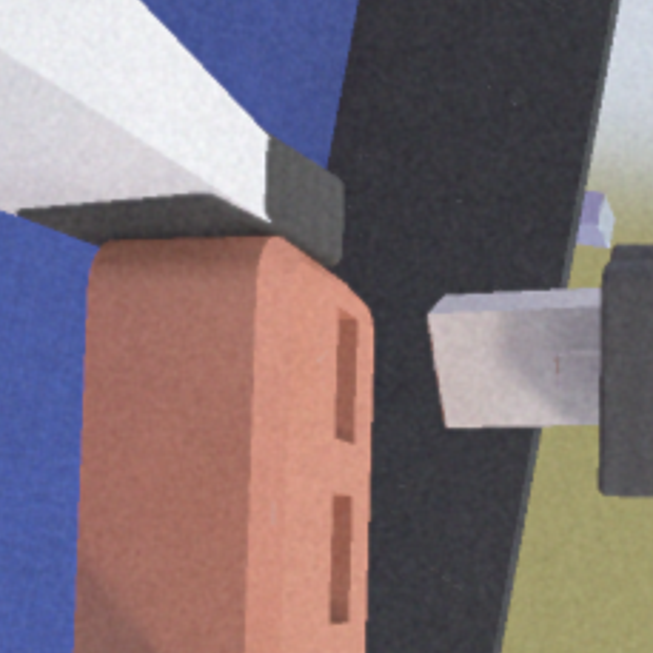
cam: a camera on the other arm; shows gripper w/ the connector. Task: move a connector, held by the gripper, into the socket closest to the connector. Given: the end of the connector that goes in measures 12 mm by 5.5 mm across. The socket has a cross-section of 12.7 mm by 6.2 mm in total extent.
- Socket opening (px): (346, 377)
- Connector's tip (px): (442, 361)
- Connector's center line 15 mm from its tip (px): (589, 356)
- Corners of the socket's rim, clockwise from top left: (338, 306), (358, 319), (354, 444), (334, 438)
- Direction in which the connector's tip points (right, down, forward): [-0.96, 0.00, 0.27]
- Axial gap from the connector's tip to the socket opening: 9 mm
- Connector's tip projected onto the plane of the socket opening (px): (359, 362)
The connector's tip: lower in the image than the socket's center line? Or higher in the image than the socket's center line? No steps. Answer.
Higher
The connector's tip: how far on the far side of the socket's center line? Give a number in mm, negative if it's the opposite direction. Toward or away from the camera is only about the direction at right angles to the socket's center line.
4
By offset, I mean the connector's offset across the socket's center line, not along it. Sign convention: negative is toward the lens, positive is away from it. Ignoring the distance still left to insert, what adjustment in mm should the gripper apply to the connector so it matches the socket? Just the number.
-4
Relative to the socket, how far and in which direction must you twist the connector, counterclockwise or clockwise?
Twist it 31° clockwise.
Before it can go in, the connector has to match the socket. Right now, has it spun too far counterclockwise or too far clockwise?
counterclockwise
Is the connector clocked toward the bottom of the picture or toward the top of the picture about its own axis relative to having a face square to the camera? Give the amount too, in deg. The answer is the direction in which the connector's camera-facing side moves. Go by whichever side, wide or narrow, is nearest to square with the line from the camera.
Down, 21°
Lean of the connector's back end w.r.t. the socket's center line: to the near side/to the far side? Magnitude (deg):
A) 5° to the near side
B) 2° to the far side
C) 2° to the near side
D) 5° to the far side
A
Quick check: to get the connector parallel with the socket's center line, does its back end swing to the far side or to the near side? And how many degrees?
Far side, 5°
